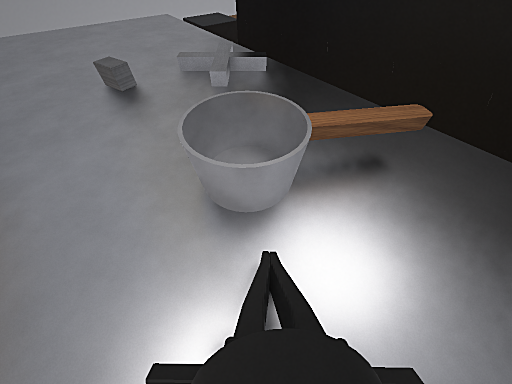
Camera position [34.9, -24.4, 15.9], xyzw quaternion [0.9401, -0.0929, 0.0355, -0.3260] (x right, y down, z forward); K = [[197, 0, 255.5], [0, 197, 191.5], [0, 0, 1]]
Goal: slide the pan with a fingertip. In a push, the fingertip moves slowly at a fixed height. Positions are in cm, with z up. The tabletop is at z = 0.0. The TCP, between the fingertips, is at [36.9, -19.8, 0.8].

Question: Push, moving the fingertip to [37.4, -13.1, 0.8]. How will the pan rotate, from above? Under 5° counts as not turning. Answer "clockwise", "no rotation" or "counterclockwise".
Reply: no rotation
